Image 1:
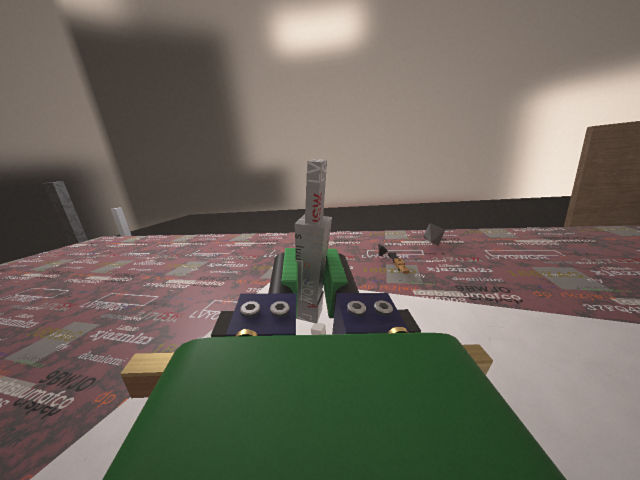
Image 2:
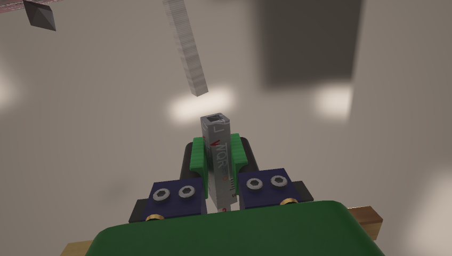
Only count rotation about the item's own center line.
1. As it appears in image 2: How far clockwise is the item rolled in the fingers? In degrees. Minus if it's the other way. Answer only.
-19
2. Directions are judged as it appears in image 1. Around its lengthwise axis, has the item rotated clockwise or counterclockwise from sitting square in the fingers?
Clockwise
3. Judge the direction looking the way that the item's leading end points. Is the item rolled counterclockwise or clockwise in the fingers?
Clockwise
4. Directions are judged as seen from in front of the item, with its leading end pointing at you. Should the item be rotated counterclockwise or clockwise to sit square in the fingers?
Clockwise
